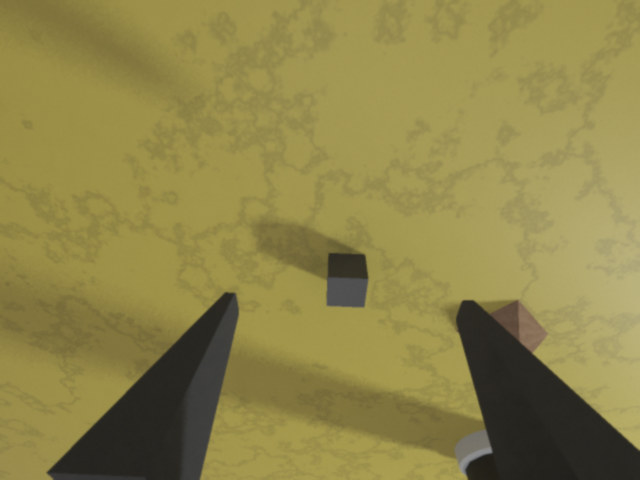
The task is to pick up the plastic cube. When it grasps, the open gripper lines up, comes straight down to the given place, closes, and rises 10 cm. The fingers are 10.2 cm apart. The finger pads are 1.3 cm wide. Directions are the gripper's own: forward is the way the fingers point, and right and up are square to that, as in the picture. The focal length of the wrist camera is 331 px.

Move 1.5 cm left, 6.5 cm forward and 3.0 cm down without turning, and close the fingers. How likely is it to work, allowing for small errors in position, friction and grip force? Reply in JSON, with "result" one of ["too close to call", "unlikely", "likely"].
{"result": "likely"}

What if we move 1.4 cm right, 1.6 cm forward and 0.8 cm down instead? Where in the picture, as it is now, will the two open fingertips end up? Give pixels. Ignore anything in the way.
(273, 290) and (472, 297)

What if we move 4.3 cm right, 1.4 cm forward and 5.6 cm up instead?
(334, 180) and (593, 187)

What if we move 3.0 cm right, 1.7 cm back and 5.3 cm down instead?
(300, 401) and (502, 409)

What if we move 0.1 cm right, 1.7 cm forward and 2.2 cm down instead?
(252, 307) and (440, 313)
